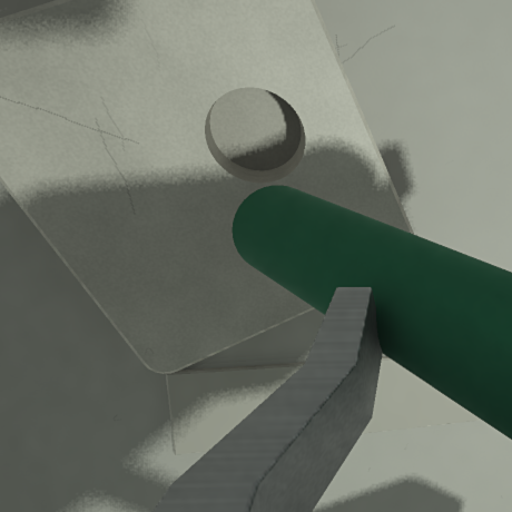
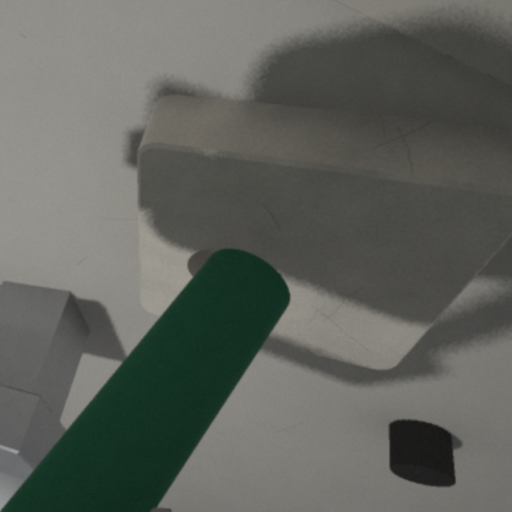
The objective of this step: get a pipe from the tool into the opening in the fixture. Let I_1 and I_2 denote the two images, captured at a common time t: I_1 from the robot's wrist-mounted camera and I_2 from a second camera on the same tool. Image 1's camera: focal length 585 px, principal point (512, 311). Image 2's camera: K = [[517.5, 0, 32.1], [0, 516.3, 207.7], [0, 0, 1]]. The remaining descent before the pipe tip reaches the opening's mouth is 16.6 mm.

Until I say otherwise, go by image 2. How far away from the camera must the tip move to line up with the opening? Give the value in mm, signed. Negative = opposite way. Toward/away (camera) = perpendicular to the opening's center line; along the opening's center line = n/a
21.4
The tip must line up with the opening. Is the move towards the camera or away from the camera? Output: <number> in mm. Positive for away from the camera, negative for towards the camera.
21.4
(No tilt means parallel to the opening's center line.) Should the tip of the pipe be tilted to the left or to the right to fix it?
The tip should be tilted to the left.
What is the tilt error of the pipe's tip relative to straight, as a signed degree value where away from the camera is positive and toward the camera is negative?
+8°
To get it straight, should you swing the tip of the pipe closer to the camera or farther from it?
closer
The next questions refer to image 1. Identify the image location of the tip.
(278, 229)
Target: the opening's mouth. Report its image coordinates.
(256, 136)
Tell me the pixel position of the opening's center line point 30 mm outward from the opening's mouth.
(256, 153)
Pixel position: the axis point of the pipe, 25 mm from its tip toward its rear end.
(321, 252)
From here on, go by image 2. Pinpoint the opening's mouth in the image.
(226, 271)
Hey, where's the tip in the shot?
(246, 282)
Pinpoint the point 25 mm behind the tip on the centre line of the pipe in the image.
(200, 344)
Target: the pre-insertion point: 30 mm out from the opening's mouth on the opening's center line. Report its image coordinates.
(211, 353)
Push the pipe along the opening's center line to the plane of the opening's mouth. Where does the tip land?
(253, 236)
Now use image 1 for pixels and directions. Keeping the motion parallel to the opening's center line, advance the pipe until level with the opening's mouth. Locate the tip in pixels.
(276, 215)
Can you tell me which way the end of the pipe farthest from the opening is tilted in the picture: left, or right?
Right
